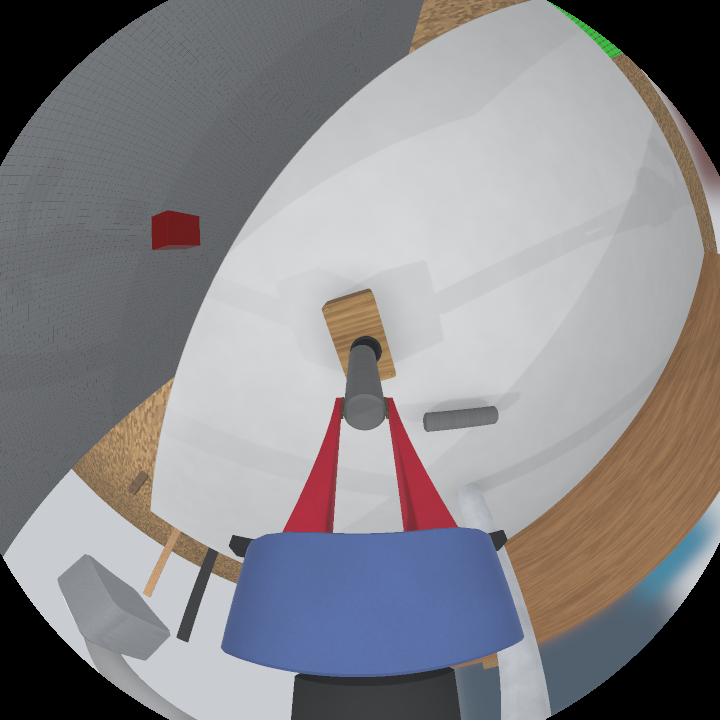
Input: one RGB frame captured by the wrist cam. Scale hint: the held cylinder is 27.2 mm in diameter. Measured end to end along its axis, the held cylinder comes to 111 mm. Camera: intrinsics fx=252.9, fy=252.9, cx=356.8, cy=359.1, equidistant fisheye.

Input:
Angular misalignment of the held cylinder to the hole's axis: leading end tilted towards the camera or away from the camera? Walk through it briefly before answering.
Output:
If it were straight, the held cylinder would be seen about 21° from end-on
It's seen about 19° from end-on
Its rear end leans 21 - 19 = 2° towards the camera, so its leading end points away from the camera
So: away

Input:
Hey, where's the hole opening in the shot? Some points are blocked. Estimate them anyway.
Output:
(366, 351)

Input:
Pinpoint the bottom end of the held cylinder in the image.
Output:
(362, 356)

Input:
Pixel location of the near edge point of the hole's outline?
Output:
(365, 338)

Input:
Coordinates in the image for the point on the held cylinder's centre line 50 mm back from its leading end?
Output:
(363, 376)

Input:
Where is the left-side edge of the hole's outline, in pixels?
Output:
(352, 352)

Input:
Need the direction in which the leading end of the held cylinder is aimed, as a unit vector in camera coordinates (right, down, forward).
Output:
[0.00, -0.33, 0.94]

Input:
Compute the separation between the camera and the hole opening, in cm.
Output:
27.1 cm

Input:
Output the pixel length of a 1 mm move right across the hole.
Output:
0.9

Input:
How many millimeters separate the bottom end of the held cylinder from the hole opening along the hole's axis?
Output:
Can't tell exactly from this far: probably 0 to 28 mm. A closer look would help.

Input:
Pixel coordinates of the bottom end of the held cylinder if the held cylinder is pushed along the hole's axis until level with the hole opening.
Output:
(361, 352)
